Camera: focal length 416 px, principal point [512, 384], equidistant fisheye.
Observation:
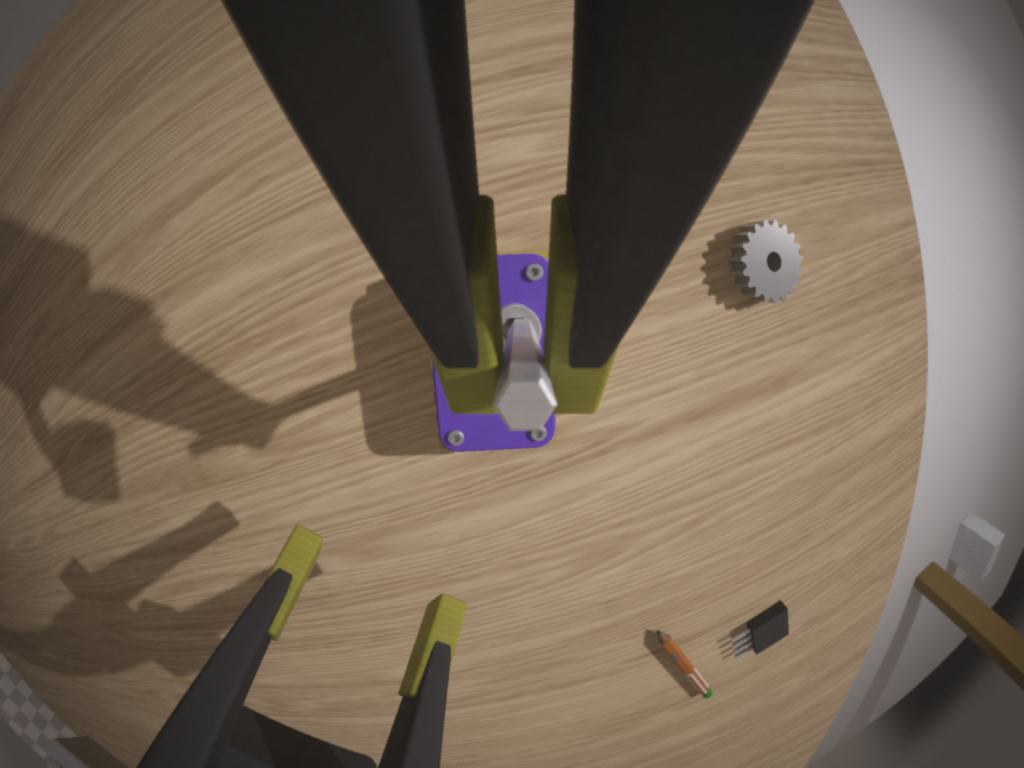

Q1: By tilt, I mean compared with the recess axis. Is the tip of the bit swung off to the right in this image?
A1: Yes.

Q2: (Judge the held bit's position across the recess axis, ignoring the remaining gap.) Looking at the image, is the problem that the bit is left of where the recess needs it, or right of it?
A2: It's right of it.
